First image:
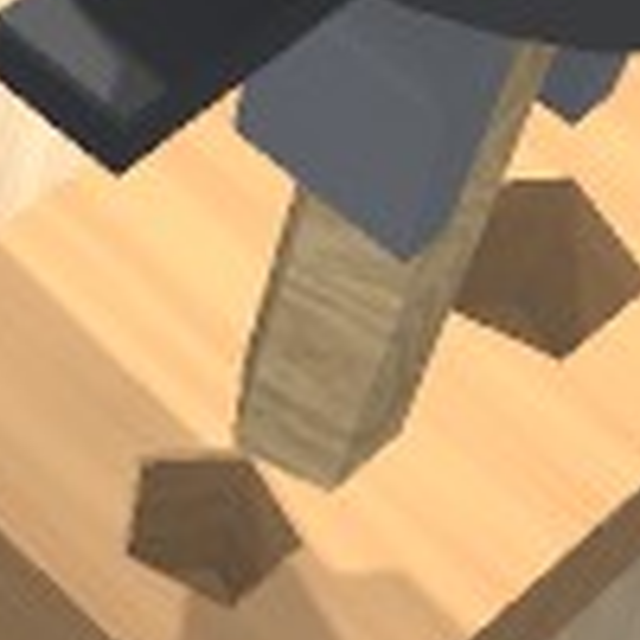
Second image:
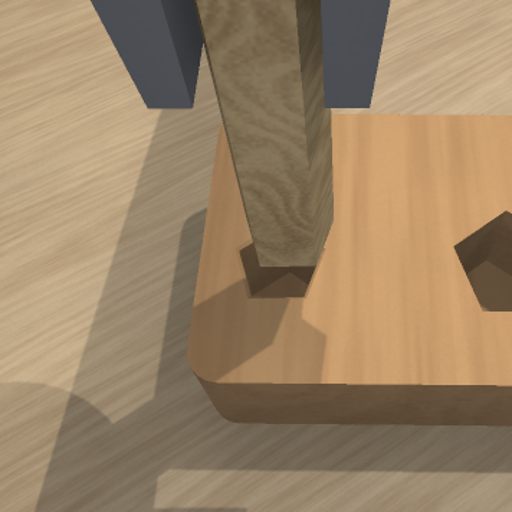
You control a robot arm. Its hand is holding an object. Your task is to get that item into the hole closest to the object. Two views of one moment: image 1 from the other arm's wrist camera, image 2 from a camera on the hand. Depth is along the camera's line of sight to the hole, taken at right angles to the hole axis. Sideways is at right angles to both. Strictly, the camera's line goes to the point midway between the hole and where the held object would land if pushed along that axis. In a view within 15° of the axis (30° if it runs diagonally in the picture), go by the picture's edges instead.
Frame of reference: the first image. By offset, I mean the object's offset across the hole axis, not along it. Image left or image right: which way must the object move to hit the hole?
Image left

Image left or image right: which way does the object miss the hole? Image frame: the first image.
Image right

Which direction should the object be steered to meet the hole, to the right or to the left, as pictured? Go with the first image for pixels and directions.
It should be steered to the left.
